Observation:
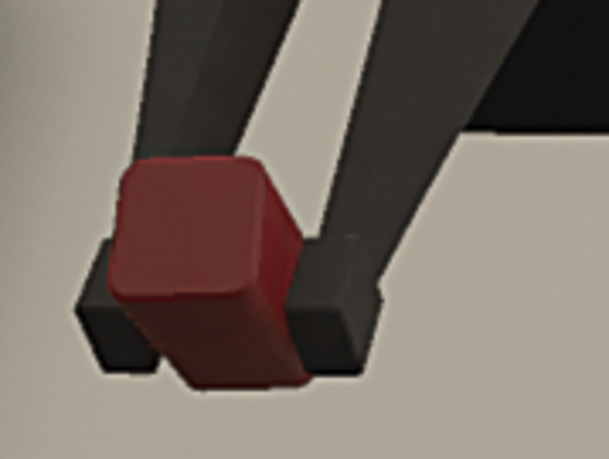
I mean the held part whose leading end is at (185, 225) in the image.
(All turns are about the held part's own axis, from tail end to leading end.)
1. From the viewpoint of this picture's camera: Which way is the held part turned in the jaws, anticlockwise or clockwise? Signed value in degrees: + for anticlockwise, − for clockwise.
+4
